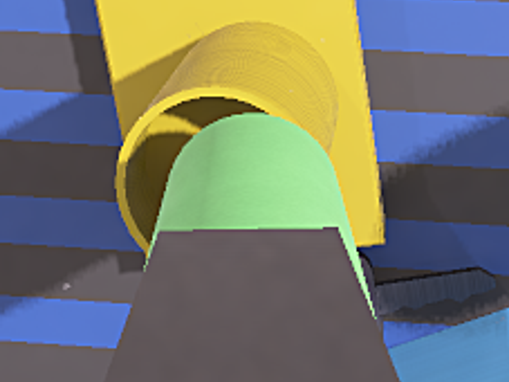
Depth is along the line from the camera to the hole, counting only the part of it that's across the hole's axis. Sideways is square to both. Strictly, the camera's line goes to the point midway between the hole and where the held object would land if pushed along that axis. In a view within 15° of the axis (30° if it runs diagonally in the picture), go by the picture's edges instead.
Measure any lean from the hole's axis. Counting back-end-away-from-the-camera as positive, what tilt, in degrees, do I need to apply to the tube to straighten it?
7 degrees

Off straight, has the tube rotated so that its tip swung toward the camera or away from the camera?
Away from the camera

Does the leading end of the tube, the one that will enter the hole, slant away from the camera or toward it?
away

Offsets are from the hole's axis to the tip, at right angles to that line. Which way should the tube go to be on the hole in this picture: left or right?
left

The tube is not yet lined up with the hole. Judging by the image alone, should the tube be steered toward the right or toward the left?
Toward the left

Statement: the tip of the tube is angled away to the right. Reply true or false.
false

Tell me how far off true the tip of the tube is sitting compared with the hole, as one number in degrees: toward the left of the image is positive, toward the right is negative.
4°

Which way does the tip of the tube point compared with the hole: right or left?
Left
